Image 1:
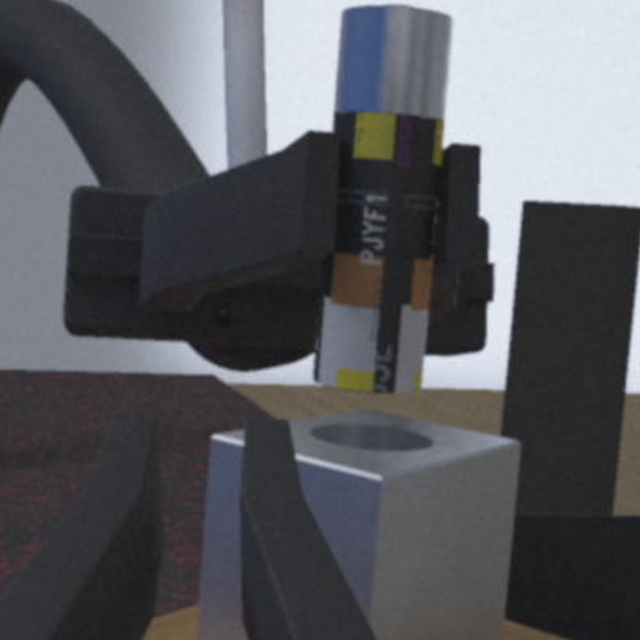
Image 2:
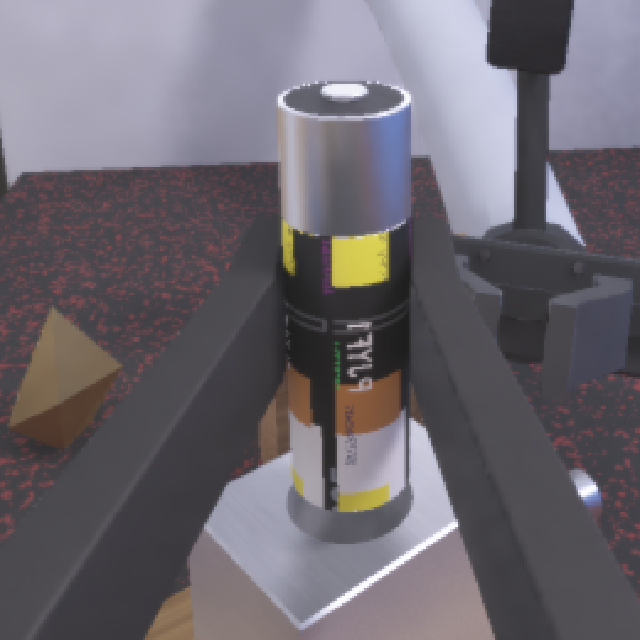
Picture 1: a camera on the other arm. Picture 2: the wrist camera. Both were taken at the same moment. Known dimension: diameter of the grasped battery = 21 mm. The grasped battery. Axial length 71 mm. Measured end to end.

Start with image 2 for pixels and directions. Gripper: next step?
Shift the grasped battery 4.5 mm to the far side. Then push it straight in.
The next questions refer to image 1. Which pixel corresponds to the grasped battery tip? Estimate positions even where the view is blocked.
(366, 384)
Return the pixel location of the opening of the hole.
(371, 436)
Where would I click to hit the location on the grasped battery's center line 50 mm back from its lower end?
(388, 122)
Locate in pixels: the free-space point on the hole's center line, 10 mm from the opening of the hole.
(376, 384)
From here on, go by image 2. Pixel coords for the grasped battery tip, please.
(351, 472)
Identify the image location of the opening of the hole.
(350, 497)
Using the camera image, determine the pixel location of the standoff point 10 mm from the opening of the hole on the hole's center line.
(349, 452)
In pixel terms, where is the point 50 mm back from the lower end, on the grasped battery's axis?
(346, 215)
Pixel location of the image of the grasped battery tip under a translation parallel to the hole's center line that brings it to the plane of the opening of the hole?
(352, 514)
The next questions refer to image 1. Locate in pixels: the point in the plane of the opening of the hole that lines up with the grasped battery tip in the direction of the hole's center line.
(362, 431)
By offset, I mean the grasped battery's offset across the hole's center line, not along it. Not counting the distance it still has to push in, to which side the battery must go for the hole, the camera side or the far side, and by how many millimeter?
To the camera side, 4.1 mm.
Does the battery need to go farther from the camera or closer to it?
Closer to the camera, by 4.1 mm.
